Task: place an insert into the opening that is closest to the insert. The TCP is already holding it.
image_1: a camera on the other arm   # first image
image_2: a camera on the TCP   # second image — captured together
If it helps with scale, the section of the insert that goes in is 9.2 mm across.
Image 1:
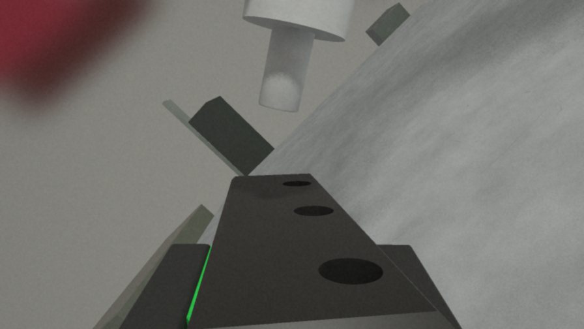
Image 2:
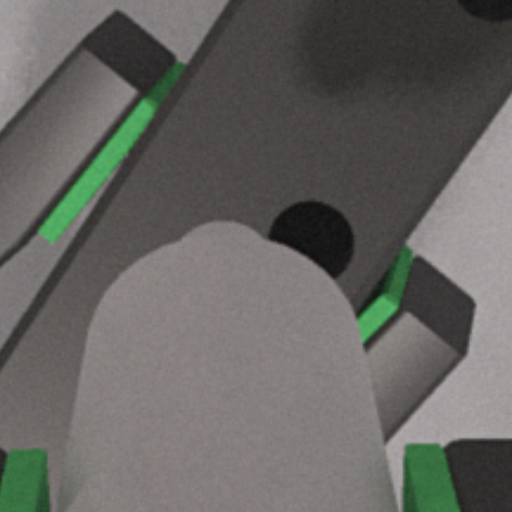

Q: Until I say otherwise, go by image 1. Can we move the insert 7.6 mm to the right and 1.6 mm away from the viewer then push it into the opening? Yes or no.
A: No. Swing the insert's back end 13.2° to the left and 5.1° away from the viewer, pivoting on its tip. Then make that move, and guide it straight in.

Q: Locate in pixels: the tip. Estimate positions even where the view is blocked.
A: [278, 108]

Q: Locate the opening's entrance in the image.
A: [313, 210]

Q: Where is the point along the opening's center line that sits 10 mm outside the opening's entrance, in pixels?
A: [312, 168]

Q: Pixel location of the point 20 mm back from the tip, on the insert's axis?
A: [296, 15]

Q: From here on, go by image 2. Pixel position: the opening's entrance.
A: [311, 243]

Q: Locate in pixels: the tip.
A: [222, 264]

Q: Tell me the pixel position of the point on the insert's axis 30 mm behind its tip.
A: [225, 452]

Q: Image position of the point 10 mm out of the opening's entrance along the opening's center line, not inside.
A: [305, 266]

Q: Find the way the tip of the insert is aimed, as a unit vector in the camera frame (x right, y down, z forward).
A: [0.00, -0.36, 0.93]

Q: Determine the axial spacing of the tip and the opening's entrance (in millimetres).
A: 24.0 mm

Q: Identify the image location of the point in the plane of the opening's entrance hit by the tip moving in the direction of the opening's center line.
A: [248, 208]

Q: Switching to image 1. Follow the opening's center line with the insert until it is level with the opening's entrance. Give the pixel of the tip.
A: [281, 213]

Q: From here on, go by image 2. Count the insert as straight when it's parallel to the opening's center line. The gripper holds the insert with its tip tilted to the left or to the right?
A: The tip is tilted to the left.
